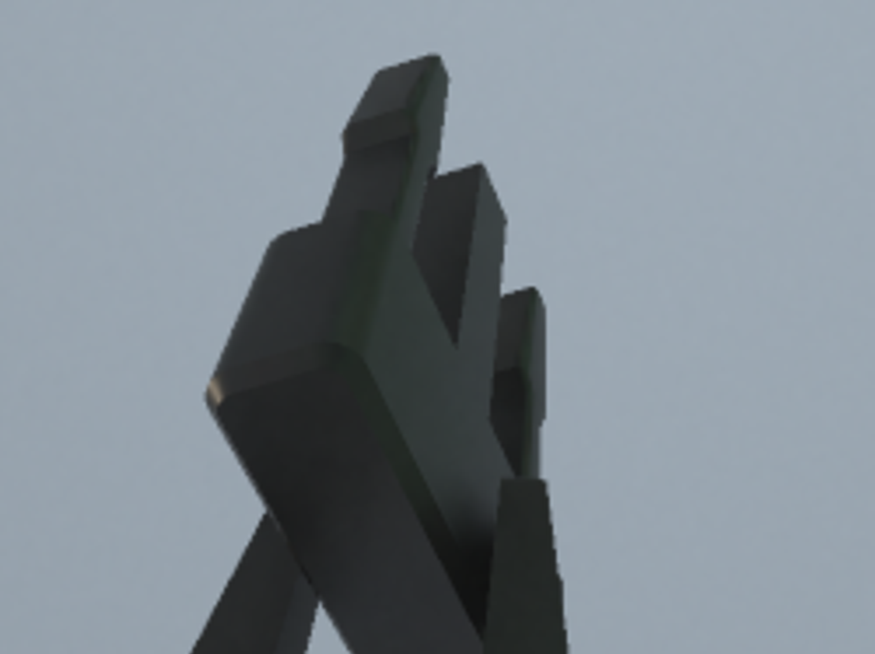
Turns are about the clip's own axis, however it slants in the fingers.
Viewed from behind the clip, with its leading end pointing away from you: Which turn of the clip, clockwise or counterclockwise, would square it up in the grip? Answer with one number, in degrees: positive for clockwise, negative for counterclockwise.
18
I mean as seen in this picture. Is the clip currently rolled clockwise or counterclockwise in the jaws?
counterclockwise
